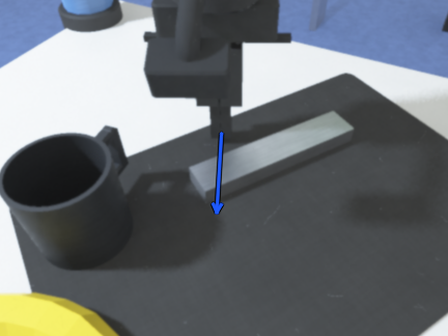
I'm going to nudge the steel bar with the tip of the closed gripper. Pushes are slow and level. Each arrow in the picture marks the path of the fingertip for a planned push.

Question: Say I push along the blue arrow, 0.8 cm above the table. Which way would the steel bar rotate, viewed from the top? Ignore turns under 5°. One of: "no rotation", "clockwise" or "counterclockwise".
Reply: counterclockwise
